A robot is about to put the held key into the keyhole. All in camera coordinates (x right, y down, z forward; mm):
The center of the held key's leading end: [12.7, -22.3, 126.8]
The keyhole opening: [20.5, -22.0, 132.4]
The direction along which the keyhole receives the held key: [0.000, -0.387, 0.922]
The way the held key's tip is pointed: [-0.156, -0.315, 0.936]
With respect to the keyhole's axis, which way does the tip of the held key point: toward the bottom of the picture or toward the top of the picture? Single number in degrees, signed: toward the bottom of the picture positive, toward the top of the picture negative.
+4
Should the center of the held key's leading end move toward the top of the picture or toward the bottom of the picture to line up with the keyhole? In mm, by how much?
2.5 mm down
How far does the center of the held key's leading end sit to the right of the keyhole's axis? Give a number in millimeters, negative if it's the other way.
-7.7
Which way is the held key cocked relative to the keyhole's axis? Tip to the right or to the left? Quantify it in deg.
9° left
